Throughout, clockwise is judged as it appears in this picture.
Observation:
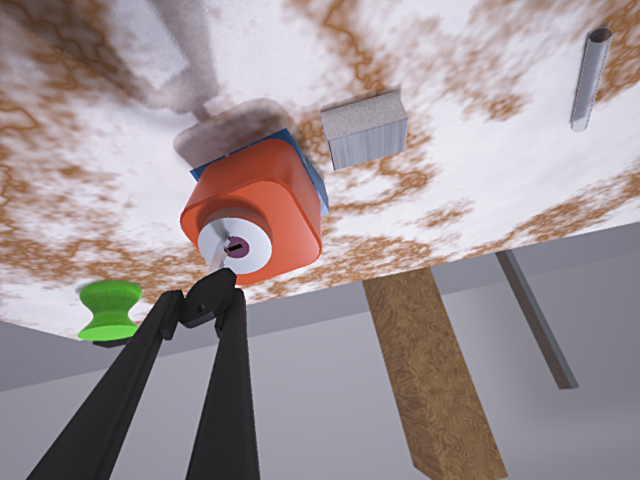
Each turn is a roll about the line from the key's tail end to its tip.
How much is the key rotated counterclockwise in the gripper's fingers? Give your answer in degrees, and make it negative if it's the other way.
29

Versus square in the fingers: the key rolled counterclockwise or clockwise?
Counterclockwise
